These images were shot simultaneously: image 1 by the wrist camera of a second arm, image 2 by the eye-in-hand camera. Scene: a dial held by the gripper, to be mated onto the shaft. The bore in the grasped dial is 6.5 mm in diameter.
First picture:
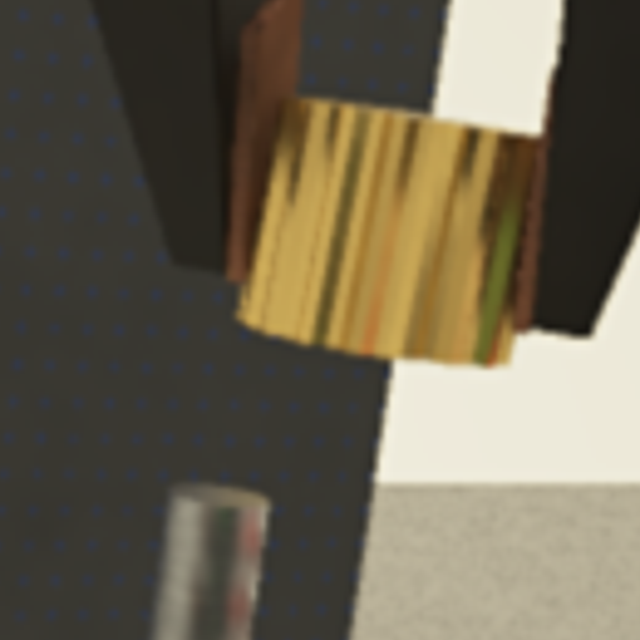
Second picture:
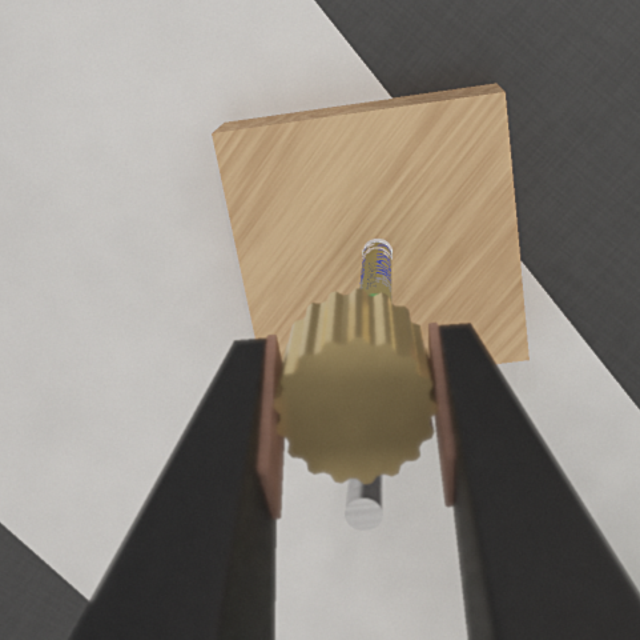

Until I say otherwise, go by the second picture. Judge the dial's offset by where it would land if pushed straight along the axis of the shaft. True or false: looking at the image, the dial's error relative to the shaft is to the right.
False

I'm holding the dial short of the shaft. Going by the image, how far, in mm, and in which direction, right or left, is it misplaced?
2.7 mm, left

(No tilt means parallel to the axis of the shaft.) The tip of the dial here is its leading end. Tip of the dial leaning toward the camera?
No

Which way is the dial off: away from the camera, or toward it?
toward

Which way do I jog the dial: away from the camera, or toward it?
away

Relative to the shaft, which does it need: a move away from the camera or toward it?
away

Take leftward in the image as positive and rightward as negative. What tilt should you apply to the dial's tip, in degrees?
-2°

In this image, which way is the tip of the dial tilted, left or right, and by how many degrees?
Left, 2 degrees
